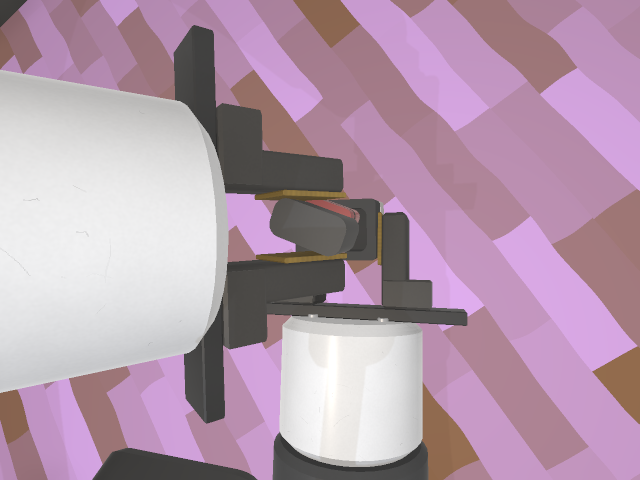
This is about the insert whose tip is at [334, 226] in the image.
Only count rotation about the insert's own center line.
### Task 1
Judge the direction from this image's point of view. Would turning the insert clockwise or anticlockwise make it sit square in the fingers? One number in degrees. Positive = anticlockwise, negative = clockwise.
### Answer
+21
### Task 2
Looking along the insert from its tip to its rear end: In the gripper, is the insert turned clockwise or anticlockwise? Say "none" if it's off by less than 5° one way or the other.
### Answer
Anticlockwise
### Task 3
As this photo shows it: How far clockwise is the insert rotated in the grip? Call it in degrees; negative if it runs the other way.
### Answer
+21
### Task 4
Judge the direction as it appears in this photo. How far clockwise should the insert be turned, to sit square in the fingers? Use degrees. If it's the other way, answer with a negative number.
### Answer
-21
